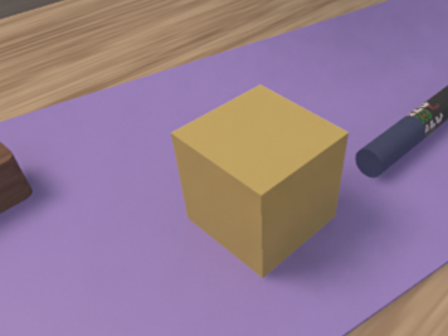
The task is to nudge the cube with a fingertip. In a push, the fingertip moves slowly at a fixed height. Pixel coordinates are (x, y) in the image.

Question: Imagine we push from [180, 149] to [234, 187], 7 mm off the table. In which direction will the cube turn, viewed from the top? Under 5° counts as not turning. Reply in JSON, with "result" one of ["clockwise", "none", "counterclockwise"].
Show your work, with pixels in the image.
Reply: In the image, it goes mostly right.
The center of mass is at [261, 178]. Projected to the push's height, it's at [261, 206].
The push's line passes through the center of mass.
Pushing right, through the center of mass, slides it with almost no turn.
Answer: {"result": "none"}
